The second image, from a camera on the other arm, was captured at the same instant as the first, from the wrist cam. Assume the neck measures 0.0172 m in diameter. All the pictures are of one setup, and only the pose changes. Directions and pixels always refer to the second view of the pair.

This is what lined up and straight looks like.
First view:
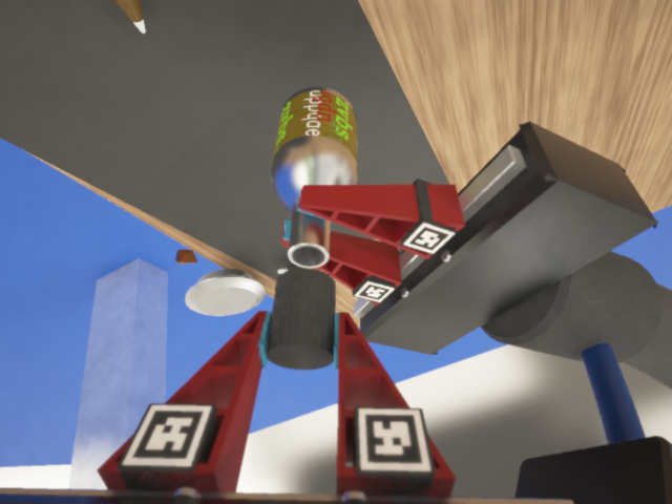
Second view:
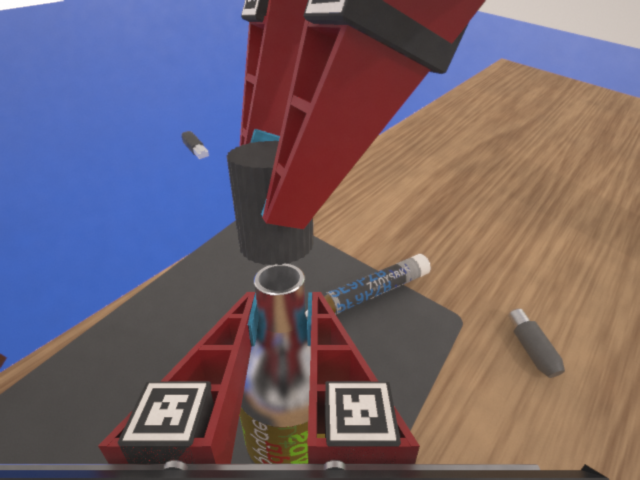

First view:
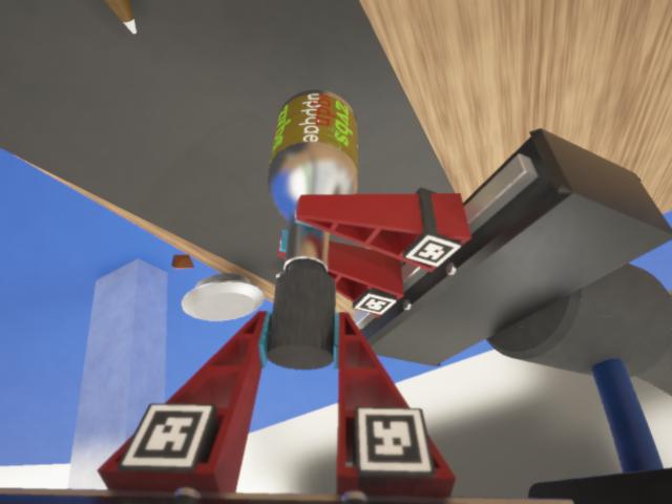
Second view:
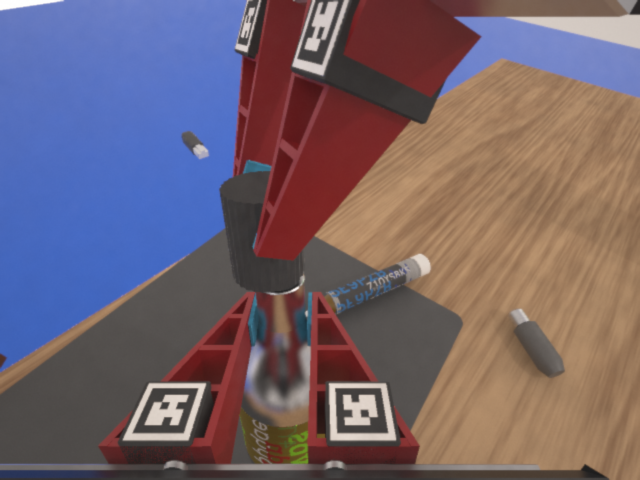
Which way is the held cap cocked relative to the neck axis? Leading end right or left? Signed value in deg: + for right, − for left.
0

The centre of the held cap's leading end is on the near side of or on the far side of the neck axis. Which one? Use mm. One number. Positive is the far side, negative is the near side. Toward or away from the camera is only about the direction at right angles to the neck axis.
-1.1

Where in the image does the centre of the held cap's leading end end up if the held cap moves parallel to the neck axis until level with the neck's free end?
[269, 280]

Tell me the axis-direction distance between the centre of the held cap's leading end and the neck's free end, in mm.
4.5

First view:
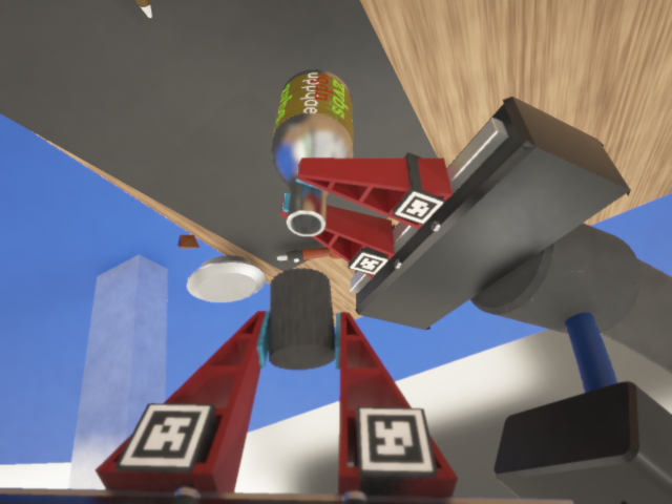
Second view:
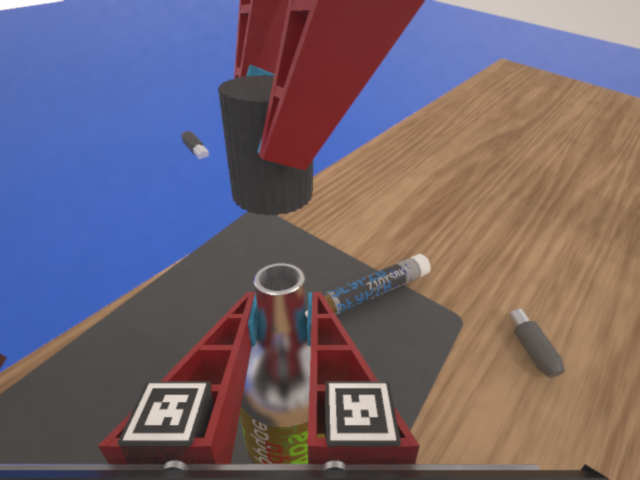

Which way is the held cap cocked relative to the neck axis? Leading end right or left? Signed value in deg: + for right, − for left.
-1

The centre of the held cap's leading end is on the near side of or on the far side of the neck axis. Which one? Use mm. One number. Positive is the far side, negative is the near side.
+0.2

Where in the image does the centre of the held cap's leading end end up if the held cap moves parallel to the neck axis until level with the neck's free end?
[279, 277]

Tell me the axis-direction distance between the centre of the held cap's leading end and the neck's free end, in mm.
31.1

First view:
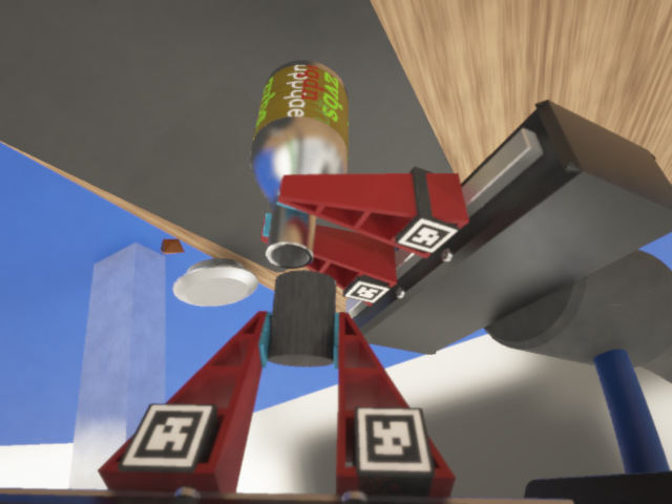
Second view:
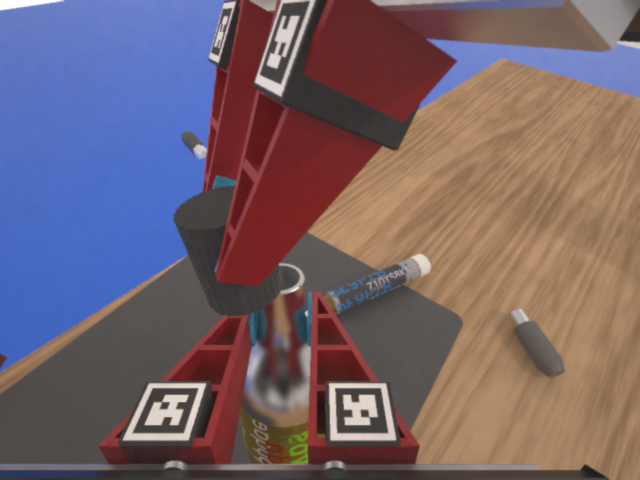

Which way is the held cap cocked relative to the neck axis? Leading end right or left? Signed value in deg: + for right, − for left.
+8

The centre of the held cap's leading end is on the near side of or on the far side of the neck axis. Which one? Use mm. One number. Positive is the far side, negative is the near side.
-7.8

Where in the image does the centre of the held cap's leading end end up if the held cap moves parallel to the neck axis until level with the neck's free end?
[246, 296]

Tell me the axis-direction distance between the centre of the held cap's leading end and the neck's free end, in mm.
3.4

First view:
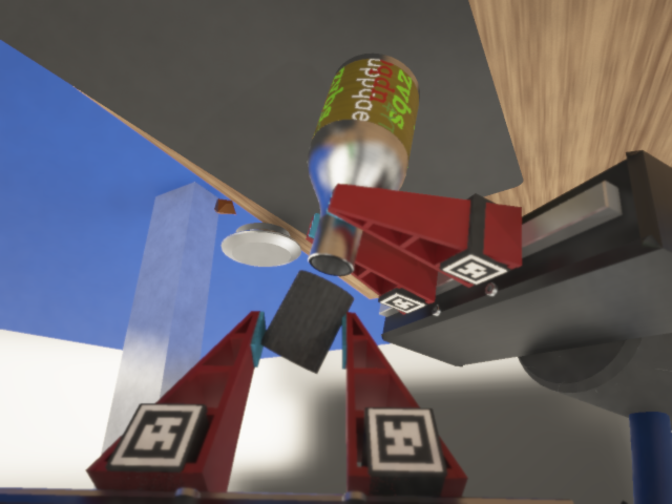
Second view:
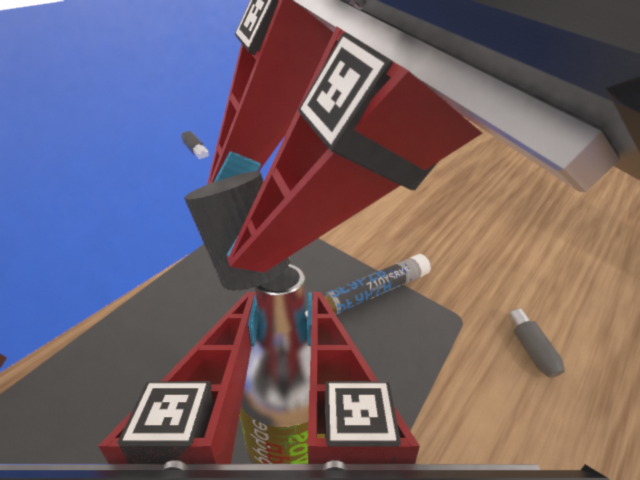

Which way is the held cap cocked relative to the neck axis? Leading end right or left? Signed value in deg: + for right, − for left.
+14

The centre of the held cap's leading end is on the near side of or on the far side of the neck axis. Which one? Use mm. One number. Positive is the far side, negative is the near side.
-1.1

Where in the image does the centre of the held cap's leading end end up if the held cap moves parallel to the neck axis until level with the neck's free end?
[257, 281]

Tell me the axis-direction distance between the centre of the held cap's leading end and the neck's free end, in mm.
4.7
